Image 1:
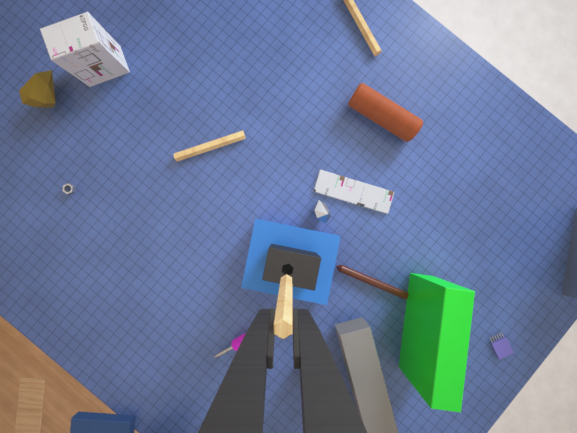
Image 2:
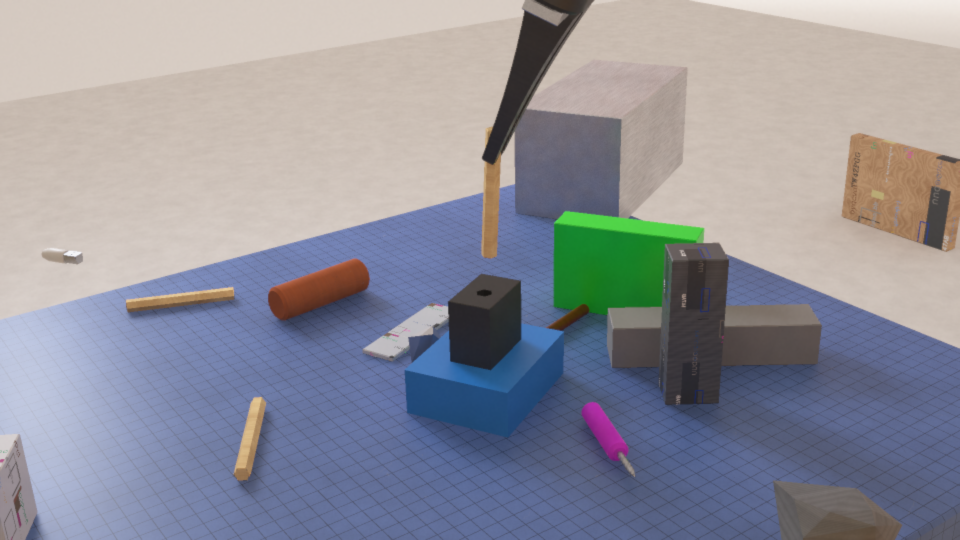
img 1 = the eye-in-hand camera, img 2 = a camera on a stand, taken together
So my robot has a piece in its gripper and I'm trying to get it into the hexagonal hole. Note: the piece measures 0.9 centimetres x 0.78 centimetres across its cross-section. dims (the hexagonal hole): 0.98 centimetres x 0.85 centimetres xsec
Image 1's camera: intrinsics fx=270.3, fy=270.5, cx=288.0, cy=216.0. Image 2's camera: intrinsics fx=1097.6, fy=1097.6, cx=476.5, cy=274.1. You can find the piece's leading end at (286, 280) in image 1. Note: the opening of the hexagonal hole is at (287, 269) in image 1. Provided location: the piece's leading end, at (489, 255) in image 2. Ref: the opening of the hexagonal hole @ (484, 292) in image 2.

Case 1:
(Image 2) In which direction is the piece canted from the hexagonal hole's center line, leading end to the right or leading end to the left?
Left
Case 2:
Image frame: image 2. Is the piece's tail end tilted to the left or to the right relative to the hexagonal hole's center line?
Right
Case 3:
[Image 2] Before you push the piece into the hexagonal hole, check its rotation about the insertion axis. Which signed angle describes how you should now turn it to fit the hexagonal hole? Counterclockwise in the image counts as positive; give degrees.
-11°
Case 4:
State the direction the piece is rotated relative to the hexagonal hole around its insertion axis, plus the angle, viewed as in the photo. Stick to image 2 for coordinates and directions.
counterclockwise, 11°
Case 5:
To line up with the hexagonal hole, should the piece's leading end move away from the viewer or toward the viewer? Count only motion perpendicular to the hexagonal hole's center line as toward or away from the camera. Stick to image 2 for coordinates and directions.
Away
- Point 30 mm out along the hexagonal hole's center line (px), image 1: (287, 277)
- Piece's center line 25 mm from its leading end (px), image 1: (285, 292)
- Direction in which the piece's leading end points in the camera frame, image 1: [0.01, -0.04, 1.00]
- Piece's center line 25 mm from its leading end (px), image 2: (490, 214)
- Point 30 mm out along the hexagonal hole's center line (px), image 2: (483, 243)
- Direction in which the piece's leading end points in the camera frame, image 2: [-0.03, 0.90, 0.43]
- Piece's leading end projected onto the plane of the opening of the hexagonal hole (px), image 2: (489, 294)
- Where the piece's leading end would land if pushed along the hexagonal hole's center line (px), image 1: (286, 274)
